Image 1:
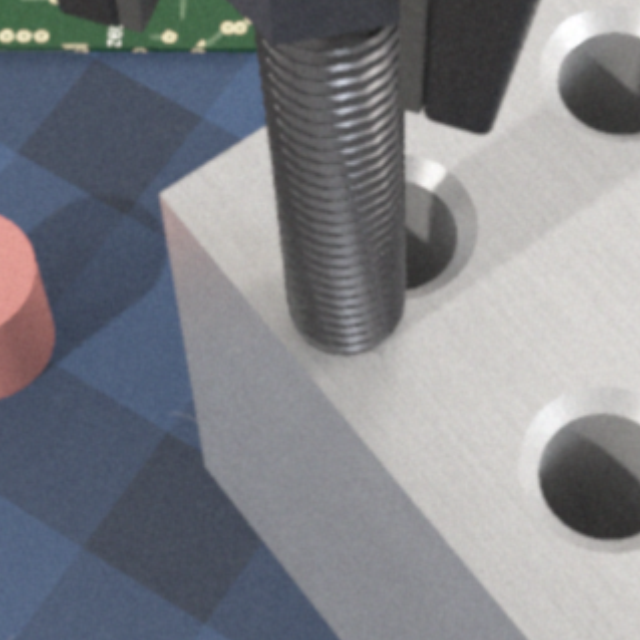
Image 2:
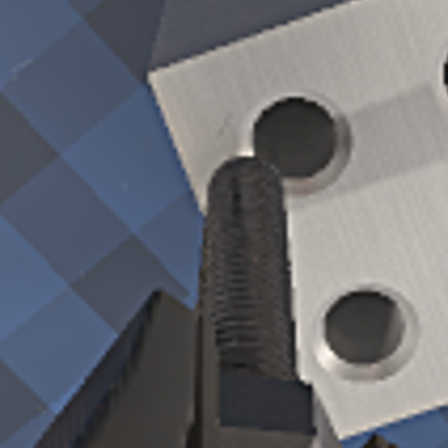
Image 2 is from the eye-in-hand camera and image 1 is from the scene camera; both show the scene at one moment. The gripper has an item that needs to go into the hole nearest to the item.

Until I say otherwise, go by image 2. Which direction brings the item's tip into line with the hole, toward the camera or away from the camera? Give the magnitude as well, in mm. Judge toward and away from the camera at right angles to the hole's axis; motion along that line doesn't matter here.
toward, 6.2 mm
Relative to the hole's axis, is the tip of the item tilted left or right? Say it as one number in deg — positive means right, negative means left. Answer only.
+2
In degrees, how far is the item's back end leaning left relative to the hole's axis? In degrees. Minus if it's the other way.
+2
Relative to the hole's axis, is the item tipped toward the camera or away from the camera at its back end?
away
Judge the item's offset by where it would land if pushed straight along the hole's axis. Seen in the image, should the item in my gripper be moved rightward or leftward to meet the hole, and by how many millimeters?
Rightward, 8.3 mm
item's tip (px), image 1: (346, 303)
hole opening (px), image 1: (393, 225)
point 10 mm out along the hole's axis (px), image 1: (395, 176)
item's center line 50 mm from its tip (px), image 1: (331, 44)
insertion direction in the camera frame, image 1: [-0.01, 0.50, 0.87]
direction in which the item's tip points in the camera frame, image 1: [0.01, 0.46, 0.89]
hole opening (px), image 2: (295, 143)
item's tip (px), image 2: (246, 190)
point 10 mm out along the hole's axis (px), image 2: (300, 164)
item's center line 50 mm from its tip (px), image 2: (243, 367)
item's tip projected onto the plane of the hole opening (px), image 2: (246, 189)
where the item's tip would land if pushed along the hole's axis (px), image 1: (346, 305)
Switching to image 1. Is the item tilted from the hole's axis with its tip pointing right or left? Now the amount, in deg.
right, 1°
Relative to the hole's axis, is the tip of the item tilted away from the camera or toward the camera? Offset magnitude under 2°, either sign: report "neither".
away
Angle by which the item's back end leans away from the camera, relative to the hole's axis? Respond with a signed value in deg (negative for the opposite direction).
-3
